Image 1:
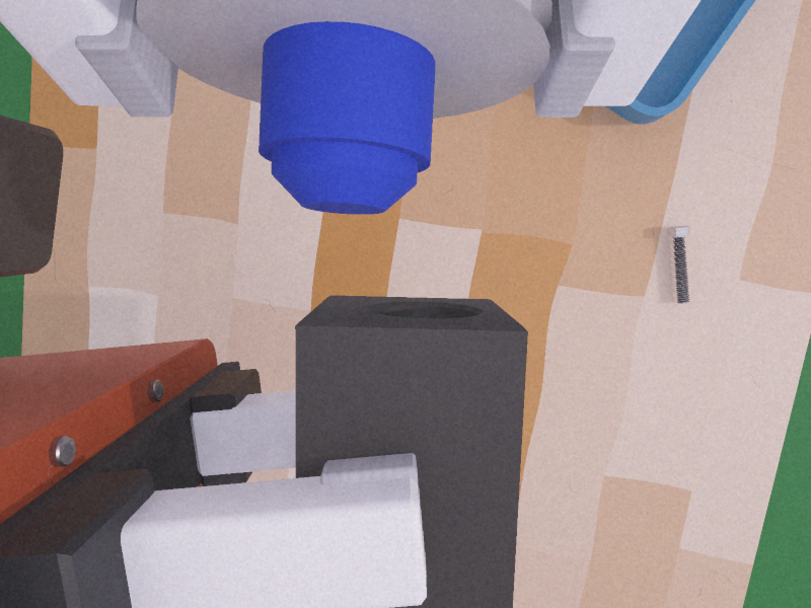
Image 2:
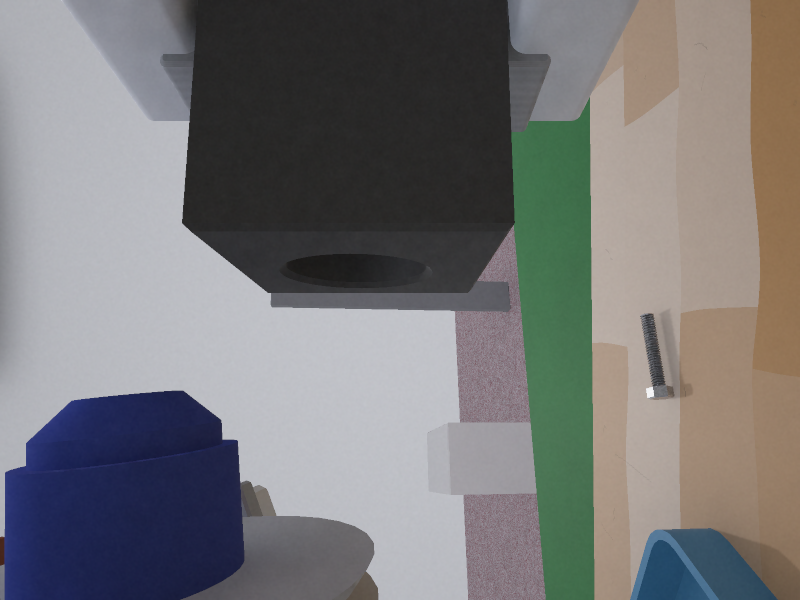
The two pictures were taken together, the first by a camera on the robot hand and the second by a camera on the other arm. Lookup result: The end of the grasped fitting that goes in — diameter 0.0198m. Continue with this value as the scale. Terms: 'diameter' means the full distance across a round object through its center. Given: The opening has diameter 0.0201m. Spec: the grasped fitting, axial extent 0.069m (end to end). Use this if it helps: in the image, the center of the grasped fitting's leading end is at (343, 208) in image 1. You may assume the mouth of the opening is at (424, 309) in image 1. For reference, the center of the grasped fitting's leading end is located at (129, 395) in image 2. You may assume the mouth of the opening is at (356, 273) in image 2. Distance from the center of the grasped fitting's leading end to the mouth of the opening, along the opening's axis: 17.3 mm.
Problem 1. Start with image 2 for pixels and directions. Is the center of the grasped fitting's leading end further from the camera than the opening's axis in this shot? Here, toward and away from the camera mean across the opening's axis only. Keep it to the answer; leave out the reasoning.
no
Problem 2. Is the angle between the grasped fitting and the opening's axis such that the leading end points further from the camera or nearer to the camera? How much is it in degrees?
0°
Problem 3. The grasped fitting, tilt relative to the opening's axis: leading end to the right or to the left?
left
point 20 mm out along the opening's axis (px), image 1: (428, 200)
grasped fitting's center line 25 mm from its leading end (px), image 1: (352, 24)
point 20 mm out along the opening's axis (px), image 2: (354, 415)
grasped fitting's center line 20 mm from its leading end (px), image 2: (134, 579)
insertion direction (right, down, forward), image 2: [0.00, -0.98, 0.18]
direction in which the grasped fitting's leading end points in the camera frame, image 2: [-0.10, -0.98, 0.15]
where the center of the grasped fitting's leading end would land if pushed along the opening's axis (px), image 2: (141, 250)
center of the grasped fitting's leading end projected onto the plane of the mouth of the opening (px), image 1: (342, 332)
